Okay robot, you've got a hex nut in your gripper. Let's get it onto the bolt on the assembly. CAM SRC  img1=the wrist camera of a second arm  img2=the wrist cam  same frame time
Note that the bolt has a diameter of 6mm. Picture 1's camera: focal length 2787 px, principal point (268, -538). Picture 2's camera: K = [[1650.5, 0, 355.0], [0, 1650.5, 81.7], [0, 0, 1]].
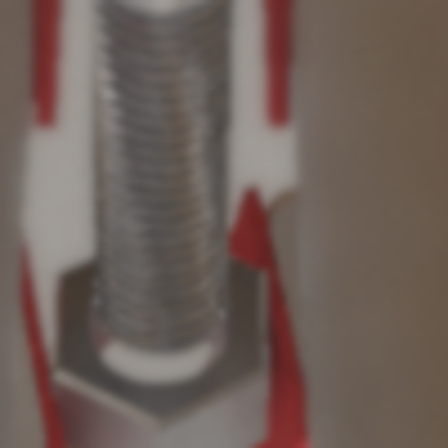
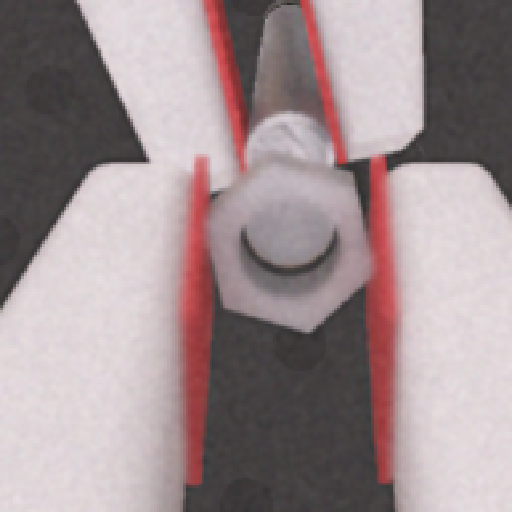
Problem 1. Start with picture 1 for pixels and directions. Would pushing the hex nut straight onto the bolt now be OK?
Yes. It's lined up and straight, so push it straight on.
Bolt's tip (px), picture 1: (160, 306)
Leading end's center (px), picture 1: (160, 319)
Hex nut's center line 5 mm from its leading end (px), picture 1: (160, 386)
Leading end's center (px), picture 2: (289, 229)
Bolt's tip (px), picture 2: (289, 224)
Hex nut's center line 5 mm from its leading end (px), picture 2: (289, 247)
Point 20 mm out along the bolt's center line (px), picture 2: (289, 309)
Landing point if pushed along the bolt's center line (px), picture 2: (289, 225)
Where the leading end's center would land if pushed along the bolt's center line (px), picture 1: (160, 304)
